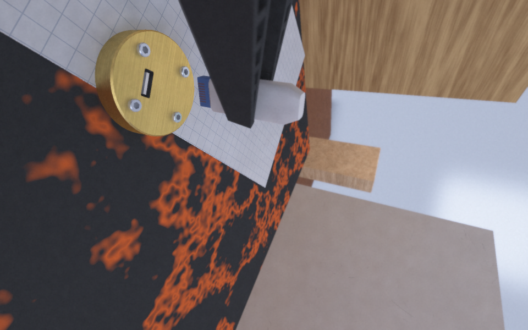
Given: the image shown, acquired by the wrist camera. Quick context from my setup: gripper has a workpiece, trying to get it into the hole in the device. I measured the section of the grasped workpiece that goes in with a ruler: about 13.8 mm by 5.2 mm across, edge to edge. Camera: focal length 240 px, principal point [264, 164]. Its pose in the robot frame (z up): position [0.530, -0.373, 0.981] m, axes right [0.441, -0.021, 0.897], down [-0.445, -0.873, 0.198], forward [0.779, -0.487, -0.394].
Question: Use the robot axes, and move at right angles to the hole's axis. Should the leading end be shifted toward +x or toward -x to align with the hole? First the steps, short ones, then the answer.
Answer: Move toward the bottom of the picture ≈ -1.1 mm, along [-0.25, -0.97, 0.00]
Move further from the camera ≈ -4.8 mm, along [0.97, -0.25, 0.00]
x: -1.1 × -0.25 + -4.8 × 0.97 = -4.4 mm
=> -x
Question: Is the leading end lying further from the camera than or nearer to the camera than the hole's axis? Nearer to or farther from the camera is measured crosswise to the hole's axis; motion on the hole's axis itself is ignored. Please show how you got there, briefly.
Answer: Leading end at [201, 91], hole at [147, 83]
Gap along the axis ≈ 31.5 mm
Pushed straight in, it lands at [155, 86]
Its miss has a component of 7.7 px further from the camera
Scale that way ≈ 1.61 px/mm
Offset = 7.7 / 1.61 = 4.8 mm
=> further
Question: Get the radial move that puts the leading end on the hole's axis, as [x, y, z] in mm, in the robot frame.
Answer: [-4.3, 2.3, 0.0]
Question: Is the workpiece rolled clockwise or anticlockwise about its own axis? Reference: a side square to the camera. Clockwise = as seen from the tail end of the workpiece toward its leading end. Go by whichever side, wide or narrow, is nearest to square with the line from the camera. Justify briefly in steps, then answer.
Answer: Across its leading end, its midline runs from [200, 76] to [203, 105]
Square to the camera, that would run from [202, 76] to [200, 105]
So it's rolled about 17° anticlockwise
=> anticlockwise
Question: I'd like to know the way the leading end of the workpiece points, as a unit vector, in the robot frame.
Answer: [-0.02, 0.05, -1.00]
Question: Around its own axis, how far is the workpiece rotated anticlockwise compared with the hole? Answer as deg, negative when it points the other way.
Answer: 29
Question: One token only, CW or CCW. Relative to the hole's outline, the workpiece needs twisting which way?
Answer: CW
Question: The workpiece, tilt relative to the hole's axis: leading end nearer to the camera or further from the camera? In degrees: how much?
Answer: nearer, 2 degrees
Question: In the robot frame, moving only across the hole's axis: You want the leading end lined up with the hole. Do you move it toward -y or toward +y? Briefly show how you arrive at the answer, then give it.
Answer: Move toward the bottom of the picture ≈ -1.1 mm, along [-0.25, -0.97, 0.00]
Move further from the camera ≈ -4.8 mm, along [0.97, -0.25, 0.00]
y: -1.1 × -0.97 + -4.8 × -0.25 = 2.3 mm
=> +y
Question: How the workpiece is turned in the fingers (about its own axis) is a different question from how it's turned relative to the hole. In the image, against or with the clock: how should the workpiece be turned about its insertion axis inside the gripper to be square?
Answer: against the clock
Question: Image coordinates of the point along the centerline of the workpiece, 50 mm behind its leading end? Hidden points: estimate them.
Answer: [300, 106]
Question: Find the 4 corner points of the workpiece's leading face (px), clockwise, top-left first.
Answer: [196, 77], [203, 75], [206, 103], [200, 106]
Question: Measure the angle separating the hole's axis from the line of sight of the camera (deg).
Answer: 39 degrees
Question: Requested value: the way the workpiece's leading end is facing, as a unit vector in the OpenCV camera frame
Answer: [-0.91, -0.23, 0.35]
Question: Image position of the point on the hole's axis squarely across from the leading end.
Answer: [195, 88]
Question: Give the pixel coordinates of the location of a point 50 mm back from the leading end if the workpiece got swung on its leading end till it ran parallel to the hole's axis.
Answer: [300, 100]
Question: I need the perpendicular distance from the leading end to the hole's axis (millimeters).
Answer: 4.9 mm
